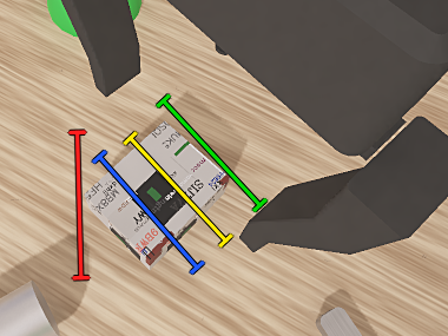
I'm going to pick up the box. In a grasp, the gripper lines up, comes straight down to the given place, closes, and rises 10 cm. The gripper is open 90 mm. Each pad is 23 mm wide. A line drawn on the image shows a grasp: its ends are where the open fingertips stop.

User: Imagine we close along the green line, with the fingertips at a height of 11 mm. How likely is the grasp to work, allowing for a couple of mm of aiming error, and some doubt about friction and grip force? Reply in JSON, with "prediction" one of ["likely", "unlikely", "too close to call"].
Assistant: {"prediction": "unlikely"}
